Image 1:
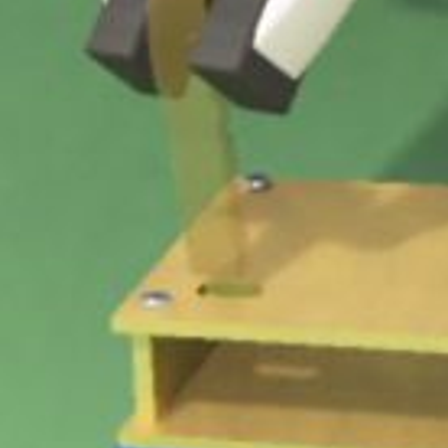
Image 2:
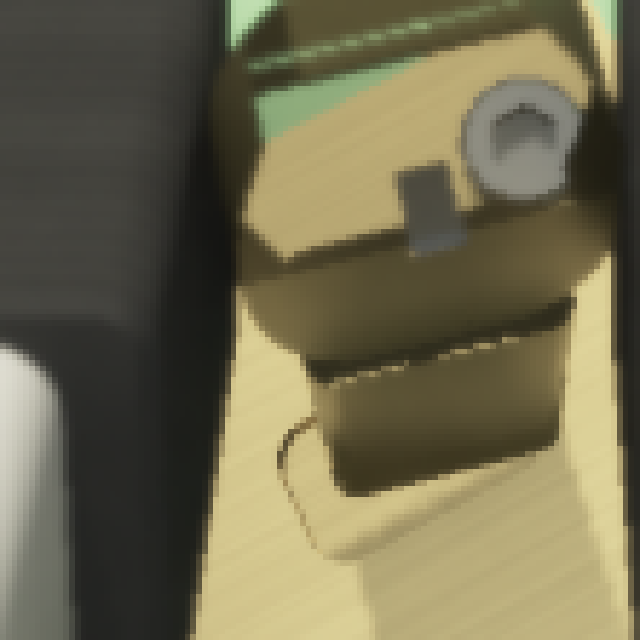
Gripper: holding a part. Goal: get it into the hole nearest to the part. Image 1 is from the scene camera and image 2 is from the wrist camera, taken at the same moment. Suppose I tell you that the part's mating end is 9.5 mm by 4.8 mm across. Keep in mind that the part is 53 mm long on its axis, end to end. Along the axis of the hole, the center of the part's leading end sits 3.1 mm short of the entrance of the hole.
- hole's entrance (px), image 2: (412, 445)
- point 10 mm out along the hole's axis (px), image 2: (391, 416)
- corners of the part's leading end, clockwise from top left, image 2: (318, 391), (533, 336), (560, 445), (343, 501)
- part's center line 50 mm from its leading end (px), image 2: (410, 45)
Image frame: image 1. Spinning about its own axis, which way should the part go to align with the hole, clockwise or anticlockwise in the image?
It should go anticlockwise.
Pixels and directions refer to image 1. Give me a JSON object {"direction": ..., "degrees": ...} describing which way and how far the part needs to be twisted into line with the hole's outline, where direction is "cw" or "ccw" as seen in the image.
{"direction": "ccw", "degrees": 13}
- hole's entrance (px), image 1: (230, 290)
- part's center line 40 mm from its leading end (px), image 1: (186, 29)
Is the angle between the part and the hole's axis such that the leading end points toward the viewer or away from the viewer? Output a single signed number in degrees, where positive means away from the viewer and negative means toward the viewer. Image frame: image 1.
+1
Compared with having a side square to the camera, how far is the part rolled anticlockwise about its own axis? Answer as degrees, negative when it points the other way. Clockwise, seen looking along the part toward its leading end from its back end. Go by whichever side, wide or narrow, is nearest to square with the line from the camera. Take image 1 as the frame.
-32
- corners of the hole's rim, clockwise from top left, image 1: (203, 282), (268, 285), (258, 298), (193, 295)
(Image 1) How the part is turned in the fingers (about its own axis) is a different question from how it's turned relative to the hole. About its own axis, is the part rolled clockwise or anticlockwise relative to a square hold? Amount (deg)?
anticlockwise, 14 degrees
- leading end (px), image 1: (220, 271)
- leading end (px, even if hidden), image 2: (439, 418)
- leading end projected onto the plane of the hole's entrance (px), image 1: (221, 289)
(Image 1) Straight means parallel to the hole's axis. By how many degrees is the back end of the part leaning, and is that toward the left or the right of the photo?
5°, toward the left.
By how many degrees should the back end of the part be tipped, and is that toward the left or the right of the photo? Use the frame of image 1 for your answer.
5°, toward the right.
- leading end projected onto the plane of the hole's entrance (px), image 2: (444, 427)
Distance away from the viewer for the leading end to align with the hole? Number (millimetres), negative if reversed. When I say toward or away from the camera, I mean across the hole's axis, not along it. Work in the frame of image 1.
-0.4
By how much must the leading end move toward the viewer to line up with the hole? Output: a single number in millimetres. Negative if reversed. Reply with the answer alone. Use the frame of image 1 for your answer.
+0.4
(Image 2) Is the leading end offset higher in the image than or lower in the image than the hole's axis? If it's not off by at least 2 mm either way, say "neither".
neither
